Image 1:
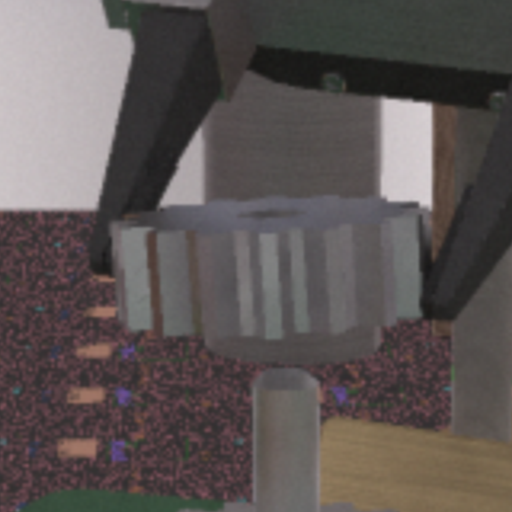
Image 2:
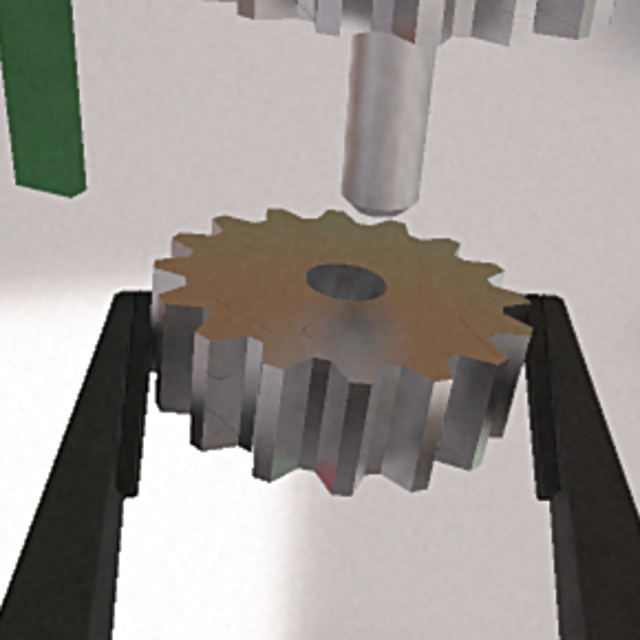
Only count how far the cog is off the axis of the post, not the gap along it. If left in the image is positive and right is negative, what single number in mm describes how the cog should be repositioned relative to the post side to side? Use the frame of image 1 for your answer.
-1 mm
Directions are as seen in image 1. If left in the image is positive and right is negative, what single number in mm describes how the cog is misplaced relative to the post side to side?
+1 mm
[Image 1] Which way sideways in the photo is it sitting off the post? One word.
left
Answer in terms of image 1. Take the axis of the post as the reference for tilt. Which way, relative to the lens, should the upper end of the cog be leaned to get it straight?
Toward the lens
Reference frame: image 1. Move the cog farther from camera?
No
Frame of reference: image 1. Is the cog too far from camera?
Yes
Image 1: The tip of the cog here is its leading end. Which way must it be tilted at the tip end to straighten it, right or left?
left
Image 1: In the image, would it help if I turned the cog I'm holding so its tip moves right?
No
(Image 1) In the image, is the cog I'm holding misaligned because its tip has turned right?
Yes
